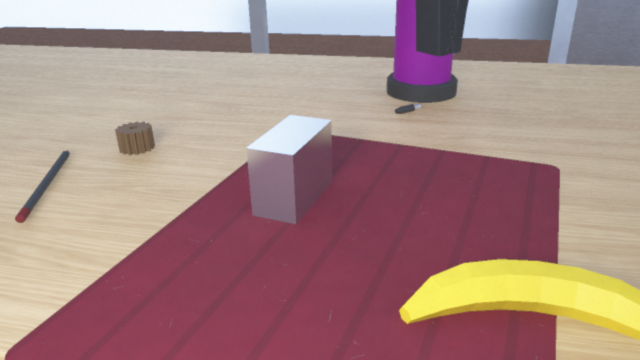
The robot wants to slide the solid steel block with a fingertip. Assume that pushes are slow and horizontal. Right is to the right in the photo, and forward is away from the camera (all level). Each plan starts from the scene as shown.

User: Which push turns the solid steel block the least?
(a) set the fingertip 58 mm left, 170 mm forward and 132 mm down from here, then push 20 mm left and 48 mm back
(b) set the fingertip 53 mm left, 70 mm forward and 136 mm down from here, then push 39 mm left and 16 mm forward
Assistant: (a)

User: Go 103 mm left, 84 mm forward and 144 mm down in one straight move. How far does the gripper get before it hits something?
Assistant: About 136 mm

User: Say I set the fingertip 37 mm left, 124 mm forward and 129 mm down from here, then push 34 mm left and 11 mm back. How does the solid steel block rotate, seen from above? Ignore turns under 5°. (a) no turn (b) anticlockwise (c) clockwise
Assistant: b

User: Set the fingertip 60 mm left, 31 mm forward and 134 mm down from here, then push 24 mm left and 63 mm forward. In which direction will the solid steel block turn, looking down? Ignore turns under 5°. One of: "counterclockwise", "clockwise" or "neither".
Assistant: clockwise

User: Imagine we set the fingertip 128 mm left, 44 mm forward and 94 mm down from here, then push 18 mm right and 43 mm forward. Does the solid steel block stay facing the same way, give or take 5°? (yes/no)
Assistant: no
